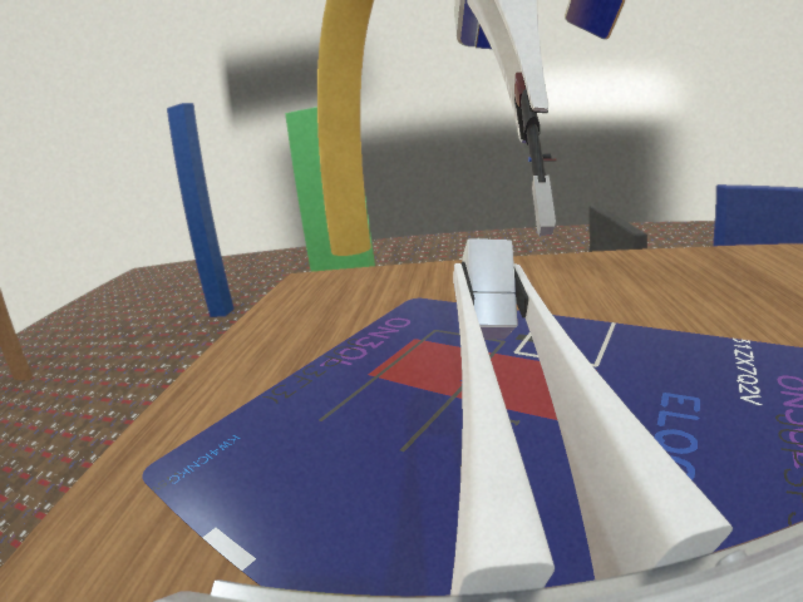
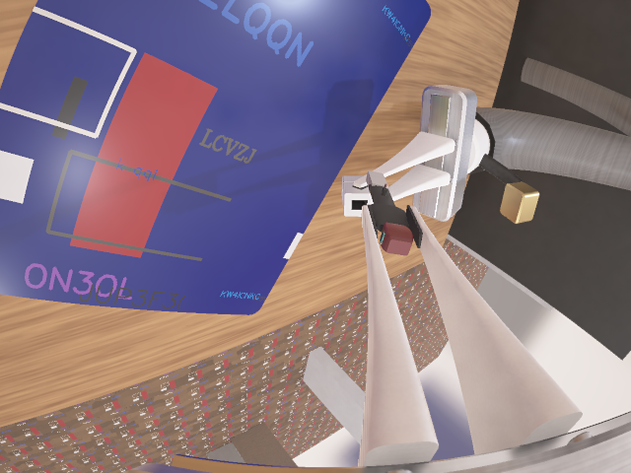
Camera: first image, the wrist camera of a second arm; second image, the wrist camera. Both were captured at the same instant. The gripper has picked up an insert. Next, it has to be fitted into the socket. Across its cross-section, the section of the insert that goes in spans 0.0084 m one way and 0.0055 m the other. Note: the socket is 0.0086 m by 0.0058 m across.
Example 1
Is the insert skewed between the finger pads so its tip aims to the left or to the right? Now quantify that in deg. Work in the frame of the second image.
0.0 degrees

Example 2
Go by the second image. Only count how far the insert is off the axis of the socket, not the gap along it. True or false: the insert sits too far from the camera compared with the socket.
False

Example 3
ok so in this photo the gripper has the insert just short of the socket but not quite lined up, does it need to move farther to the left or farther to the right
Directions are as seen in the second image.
farther to the left

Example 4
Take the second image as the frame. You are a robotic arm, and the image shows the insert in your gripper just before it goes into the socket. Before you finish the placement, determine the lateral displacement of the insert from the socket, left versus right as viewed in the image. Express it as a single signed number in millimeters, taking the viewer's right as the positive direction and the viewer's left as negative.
+12.5 mm

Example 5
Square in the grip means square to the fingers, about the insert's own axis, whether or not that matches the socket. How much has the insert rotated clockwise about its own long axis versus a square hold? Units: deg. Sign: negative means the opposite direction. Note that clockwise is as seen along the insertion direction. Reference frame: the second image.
10.3

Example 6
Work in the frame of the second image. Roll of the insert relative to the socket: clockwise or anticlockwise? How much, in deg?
10.3 degrees clockwise
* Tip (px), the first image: (546, 231)
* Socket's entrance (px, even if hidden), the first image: (486, 250)
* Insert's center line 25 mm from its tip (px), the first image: (538, 170)
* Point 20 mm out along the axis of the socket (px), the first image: (482, 200)
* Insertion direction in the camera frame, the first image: [-0.02, 0.95, -0.30]
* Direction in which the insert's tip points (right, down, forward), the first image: [-0.02, 0.95, -0.30]
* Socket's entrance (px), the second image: (359, 205)
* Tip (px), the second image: (374, 175)
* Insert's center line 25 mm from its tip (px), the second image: (380, 194)
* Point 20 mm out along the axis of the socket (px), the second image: (362, 221)
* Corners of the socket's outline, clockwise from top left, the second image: (352, 200), (367, 200), (366, 209), (351, 209)
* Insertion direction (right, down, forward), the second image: [0.02, -0.51, 0.86]
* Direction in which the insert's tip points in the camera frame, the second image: [0.02, -0.51, 0.86]
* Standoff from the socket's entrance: 5.0 mm
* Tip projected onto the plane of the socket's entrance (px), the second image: (372, 172)
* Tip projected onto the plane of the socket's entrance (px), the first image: (548, 244)

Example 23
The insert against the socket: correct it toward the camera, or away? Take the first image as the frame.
away

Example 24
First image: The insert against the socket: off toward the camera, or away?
toward the camera
